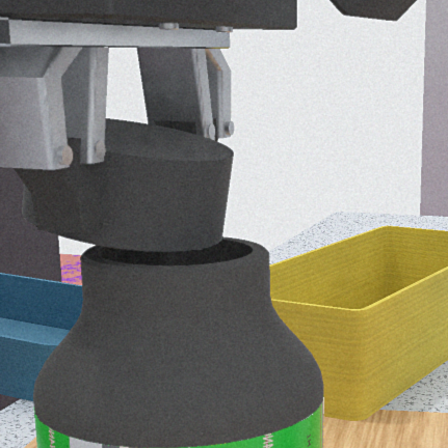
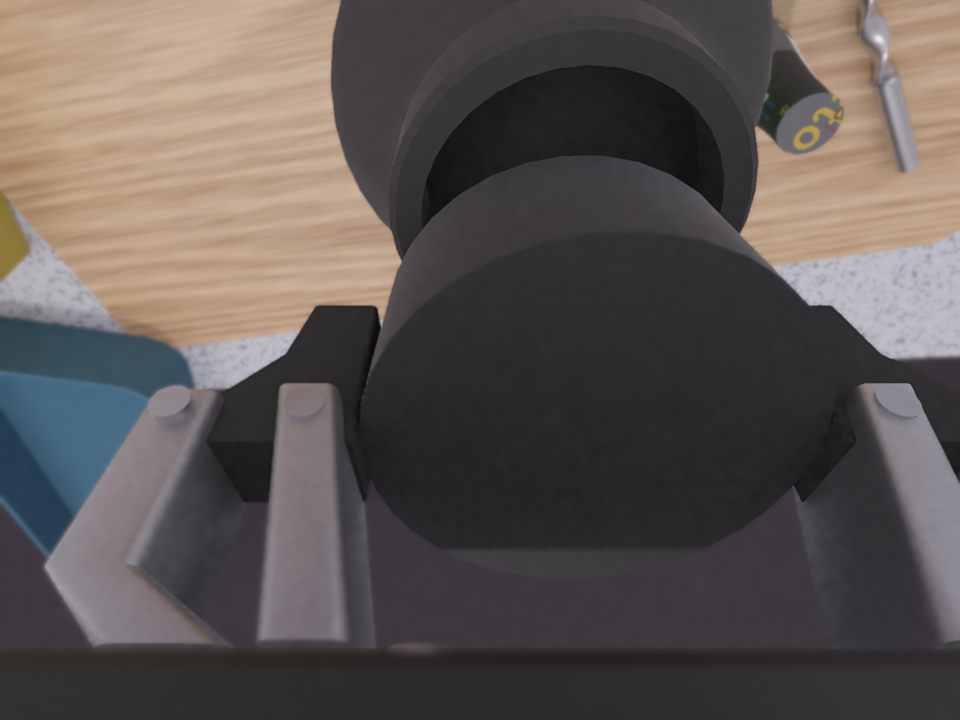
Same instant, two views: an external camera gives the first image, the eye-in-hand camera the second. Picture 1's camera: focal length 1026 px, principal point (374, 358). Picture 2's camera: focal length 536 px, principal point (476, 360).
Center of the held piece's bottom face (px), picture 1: (124, 223)
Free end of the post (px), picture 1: (176, 250)
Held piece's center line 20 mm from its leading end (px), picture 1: (131, 154)
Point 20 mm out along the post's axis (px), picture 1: (173, 179)
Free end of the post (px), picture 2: (568, 226)
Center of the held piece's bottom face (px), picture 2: (563, 335)
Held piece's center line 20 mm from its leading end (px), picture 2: (583, 421)
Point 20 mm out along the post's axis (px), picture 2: (588, 316)
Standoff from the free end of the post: 6.8 mm
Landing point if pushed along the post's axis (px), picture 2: (558, 307)
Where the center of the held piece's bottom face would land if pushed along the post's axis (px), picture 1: (126, 246)
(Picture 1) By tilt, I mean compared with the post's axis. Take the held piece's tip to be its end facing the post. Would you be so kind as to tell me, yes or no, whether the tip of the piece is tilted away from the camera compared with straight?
Yes
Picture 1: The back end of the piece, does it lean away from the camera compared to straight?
No
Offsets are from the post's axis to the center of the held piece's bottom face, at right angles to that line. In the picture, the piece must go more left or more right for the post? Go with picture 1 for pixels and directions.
More right
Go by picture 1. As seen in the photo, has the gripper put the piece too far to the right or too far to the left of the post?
It has put it too far to the left.
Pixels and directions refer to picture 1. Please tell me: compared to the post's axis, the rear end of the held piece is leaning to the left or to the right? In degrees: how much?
Right, 9°
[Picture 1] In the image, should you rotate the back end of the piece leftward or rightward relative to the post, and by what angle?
Leftward, 9°
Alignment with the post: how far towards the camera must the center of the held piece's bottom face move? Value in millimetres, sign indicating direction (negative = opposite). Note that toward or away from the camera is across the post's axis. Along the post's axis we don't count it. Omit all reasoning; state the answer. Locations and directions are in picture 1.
7.2
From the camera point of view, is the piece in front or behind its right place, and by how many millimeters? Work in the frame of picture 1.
Behind, 7.2 mm
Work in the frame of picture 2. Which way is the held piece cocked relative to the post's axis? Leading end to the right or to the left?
Left
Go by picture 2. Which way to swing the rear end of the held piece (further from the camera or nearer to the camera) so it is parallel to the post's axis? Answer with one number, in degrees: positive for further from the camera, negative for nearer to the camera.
10
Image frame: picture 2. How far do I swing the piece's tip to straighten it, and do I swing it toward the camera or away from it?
10°, toward the camera
